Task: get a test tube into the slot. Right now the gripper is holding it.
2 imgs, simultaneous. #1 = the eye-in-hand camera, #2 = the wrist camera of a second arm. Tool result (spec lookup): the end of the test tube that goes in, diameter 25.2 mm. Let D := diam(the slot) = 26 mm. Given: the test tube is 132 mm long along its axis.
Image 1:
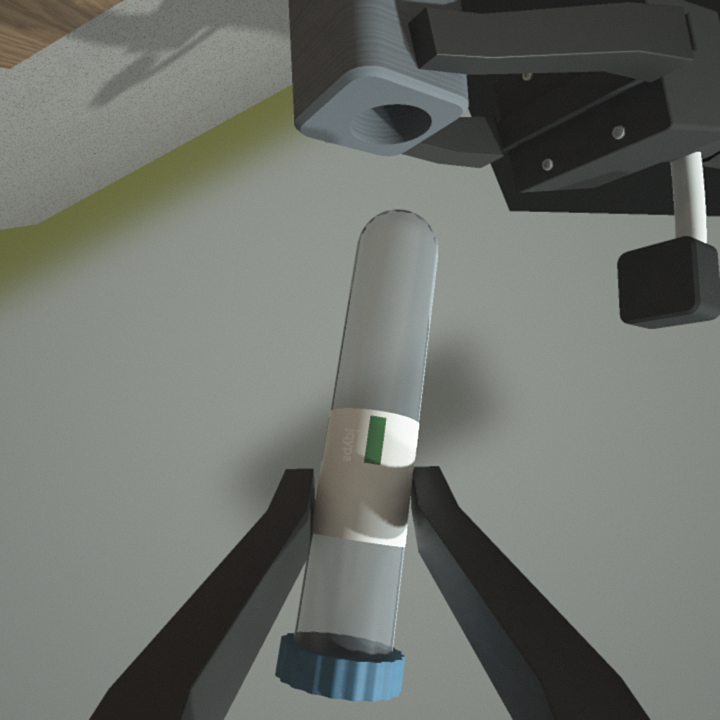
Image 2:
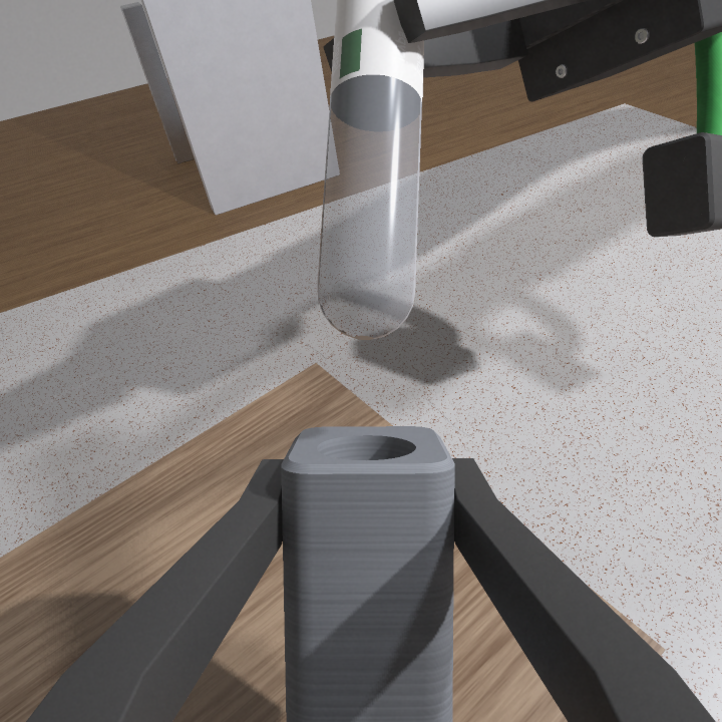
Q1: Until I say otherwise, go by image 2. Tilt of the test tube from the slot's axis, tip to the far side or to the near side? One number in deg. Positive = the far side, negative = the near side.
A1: -16
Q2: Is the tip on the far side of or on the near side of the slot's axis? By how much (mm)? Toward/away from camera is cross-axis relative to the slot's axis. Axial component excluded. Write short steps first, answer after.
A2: Image 2: tip at [363, 337], slot at [366, 446]
Image 1: tip at [402, 215], slot at [390, 125]
Let g be the gap along the axis, d the offset away from image 2's camera, and s the offset to the right in image 2
s ≈ -0.5 mm
In image 2 it looks 27.2 mm out along the axis: 0.97 g + 0.25 d = 27.2
In image 1 it looks 1.8 mm across the axis (right is positive): -0.78 d + 0.63 s = 1.8
Solving: g = 28.7 mm, d = -2.7 mm
Answer: near side, 2.7 mm
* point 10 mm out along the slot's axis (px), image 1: [392, 156]
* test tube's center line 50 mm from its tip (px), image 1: [381, 367]
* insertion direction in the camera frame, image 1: [-0.06, -0.99, 0.09]
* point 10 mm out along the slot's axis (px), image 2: [366, 409]
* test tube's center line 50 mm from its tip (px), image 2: [373, 156]
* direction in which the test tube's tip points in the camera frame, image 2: [-0.05, 0.98, -0.19]
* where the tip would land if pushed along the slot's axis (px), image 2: [364, 449]
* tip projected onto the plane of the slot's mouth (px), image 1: [396, 128]
